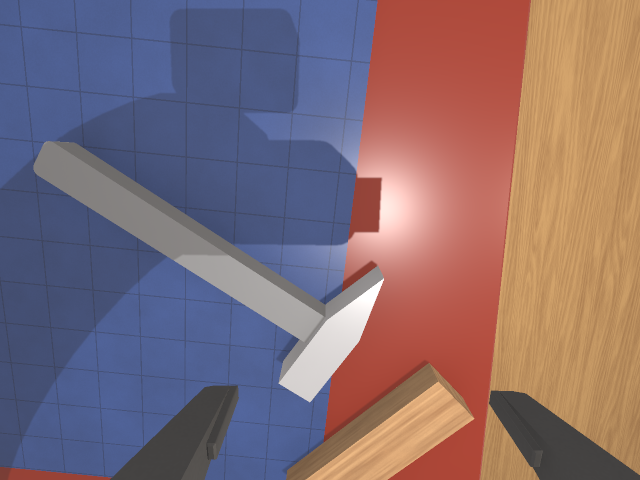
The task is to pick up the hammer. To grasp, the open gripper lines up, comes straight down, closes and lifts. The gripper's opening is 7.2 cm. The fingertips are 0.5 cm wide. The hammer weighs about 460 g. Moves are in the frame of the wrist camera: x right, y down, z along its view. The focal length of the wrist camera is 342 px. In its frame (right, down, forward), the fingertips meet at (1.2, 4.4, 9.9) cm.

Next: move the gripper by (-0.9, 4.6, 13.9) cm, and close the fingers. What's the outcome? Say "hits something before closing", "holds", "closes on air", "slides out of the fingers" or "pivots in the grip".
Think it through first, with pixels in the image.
Open fingertips: (273, 369) and (377, 371)
Their height above the table: 1.7 cm
Way in: clear.
The fingers overlap it by 0.9 cm from their tips.
Width at the pads: 3.0 cm
Once gripped, the pads press on it about 25° from head-on.
Weight: about 460 g
Center of mass: (312, 328), 2.9 cm horizontally from the middle of where it's gripped
That's more twist than the pads can resist.
Answer: pivots in the grip
